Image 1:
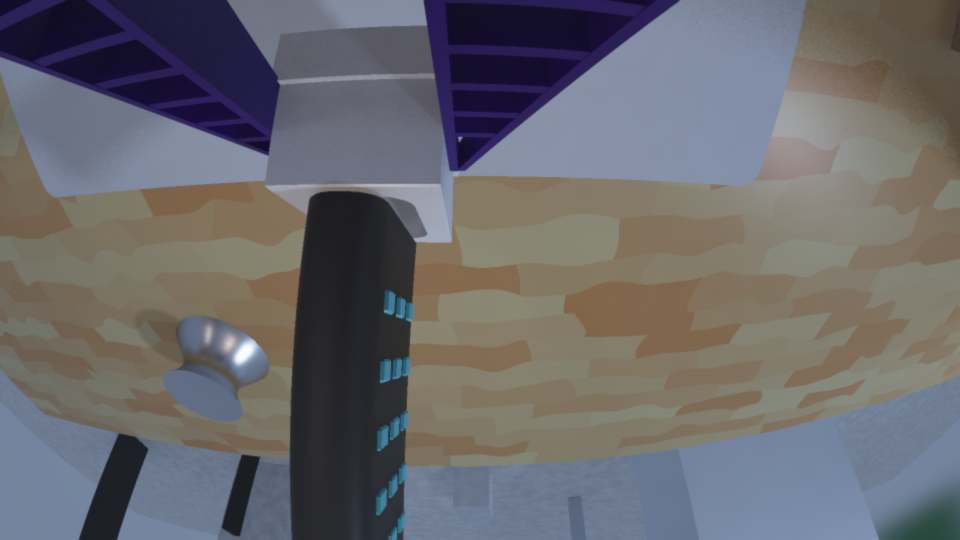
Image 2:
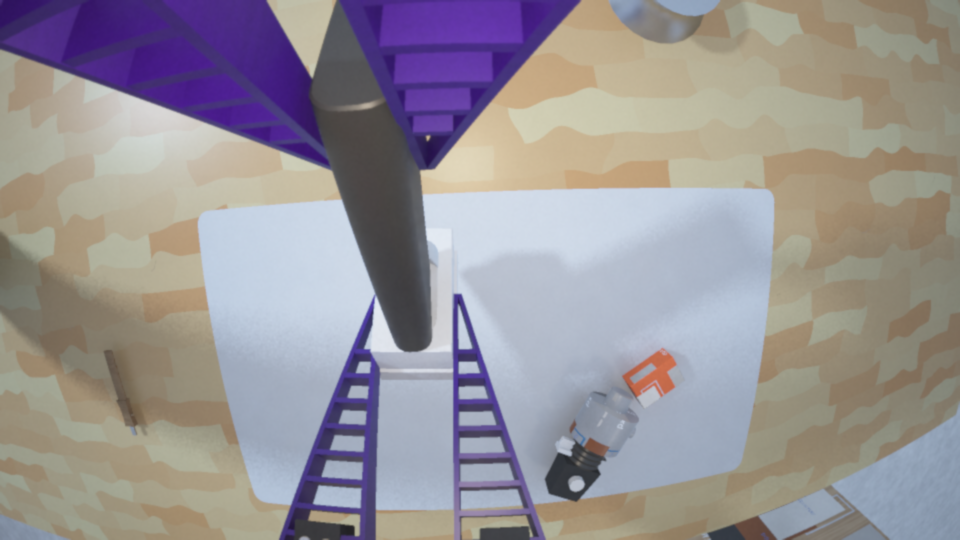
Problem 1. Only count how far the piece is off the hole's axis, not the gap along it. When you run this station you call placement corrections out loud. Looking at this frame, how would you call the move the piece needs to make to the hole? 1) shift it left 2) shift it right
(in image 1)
2

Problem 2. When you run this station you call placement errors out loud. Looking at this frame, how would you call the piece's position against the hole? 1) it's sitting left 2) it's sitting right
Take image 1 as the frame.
1

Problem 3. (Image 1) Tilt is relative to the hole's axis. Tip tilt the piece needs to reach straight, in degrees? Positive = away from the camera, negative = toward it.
-3°

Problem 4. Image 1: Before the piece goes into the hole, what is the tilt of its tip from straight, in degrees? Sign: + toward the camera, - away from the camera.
-3°

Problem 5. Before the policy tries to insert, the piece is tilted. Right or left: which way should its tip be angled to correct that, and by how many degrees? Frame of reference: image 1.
Left, 3 degrees

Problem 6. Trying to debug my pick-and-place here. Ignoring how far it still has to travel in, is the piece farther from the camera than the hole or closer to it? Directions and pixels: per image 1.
Closer

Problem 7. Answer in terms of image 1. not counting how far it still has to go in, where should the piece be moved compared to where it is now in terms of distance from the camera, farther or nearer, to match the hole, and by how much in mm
farther, 8.7 mm

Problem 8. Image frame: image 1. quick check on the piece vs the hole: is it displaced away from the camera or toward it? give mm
toward the camera, 8.7 mm
